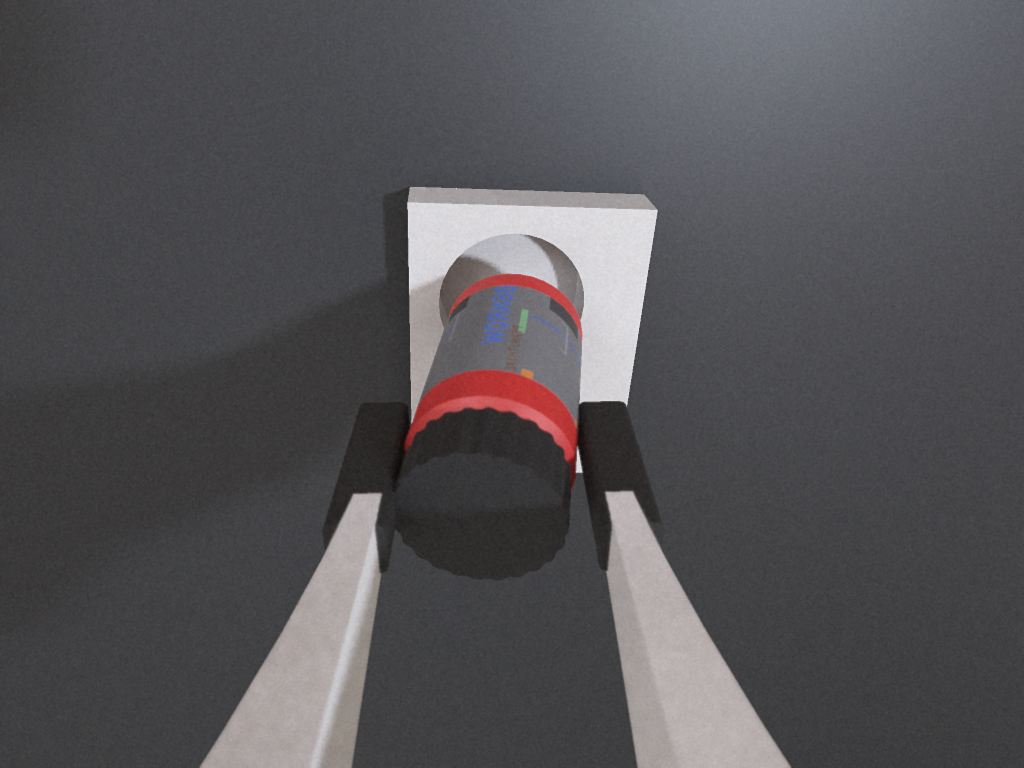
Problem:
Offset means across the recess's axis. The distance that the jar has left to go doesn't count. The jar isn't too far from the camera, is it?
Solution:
Yes, it is.

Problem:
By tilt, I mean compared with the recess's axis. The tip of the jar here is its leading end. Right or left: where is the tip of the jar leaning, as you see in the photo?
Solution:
right

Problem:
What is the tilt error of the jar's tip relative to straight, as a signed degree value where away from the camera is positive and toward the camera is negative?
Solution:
-3°

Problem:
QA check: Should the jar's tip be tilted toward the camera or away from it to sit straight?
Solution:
The tip should be tilted 3° away from the camera.
